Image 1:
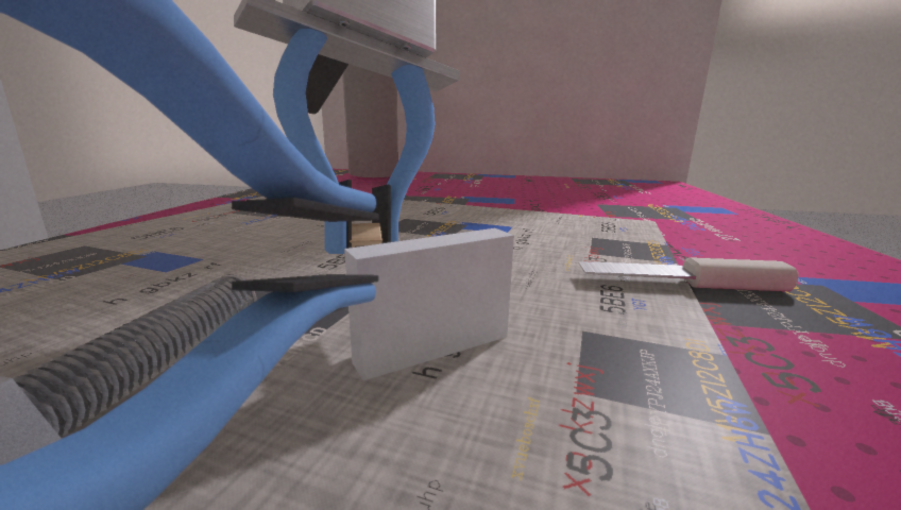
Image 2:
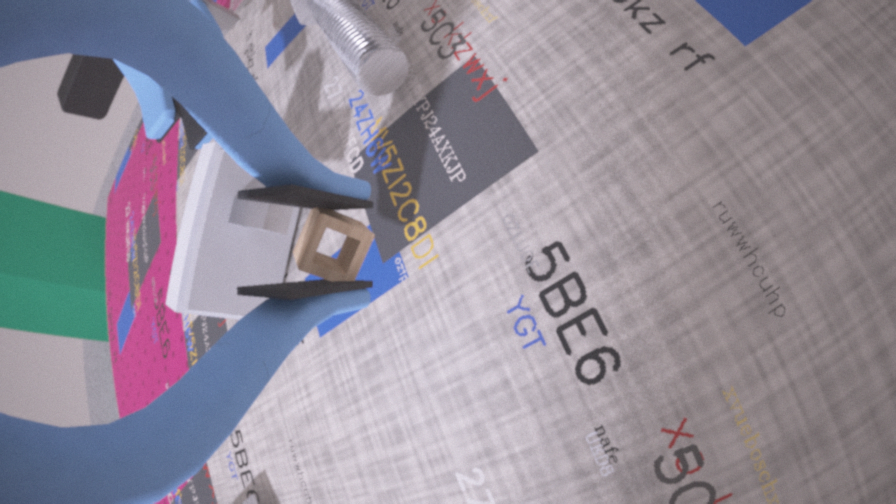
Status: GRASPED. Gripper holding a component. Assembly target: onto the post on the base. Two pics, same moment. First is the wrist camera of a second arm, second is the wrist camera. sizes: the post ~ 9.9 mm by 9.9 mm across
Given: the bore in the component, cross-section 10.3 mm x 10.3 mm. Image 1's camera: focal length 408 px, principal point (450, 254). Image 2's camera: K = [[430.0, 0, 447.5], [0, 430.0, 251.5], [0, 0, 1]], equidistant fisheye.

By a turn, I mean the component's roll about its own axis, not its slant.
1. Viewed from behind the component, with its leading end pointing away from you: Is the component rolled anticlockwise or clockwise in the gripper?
clockwise
